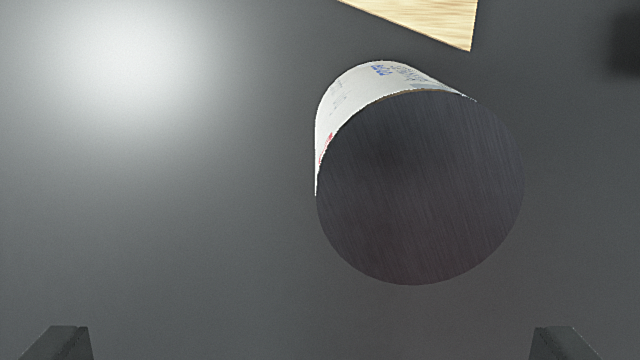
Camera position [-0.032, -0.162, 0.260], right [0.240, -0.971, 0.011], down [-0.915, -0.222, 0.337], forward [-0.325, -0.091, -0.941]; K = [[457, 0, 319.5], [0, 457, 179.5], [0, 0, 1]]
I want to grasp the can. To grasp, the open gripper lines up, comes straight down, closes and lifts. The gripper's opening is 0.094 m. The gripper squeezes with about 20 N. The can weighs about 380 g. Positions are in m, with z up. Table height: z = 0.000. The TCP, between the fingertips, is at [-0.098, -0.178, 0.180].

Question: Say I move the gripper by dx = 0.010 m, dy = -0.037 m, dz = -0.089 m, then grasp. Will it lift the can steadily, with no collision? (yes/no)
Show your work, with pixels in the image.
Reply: Open fingertips: [291, 193] and [525, 195]
Their height above the table: 0.090 m
Way in: clear.
The fingers overlap it by 0.020 m from their tips.
Width at the pads: 0.073 m
Once gripped, the pads press on it head-on.
Weight: about 380 g
Center of mass: [394, 152], 0.007 m horizontally from the middle of where it's gripped
The pads can hold that.
Answer: yes

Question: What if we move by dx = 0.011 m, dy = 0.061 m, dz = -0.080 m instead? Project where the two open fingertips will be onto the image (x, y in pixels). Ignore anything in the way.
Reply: [25, 139] and [287, 141]

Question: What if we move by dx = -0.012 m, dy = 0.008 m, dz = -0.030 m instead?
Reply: [109, 305] and [441, 306]

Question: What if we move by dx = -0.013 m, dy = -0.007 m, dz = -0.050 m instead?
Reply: [181, 278] and [466, 279]

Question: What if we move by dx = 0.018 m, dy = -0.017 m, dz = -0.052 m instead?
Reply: [229, 201] and [529, 202]

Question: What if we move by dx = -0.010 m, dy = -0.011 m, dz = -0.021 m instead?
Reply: [168, 333] and [516, 334]
